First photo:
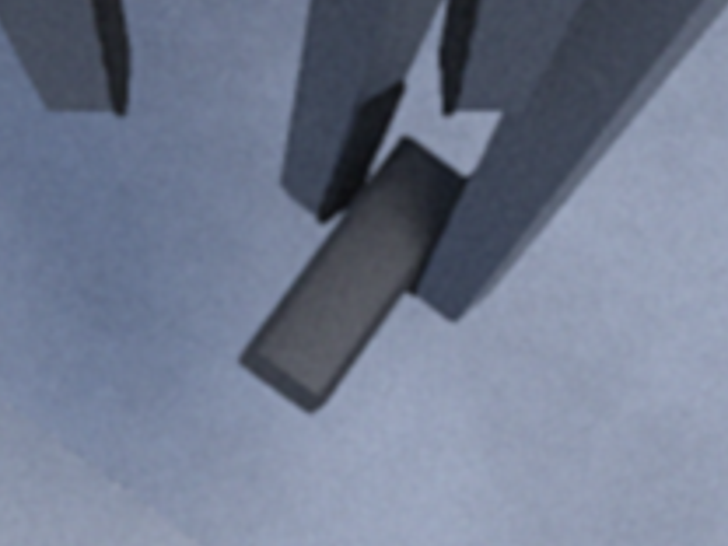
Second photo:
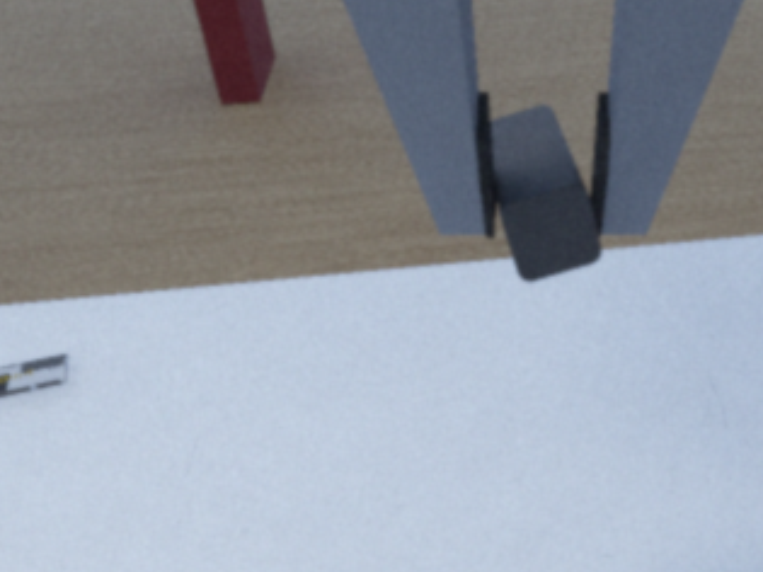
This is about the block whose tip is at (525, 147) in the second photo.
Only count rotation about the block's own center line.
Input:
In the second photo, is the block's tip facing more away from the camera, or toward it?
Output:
Away
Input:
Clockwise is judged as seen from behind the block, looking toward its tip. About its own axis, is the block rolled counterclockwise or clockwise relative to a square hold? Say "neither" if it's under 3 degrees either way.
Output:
Counterclockwise
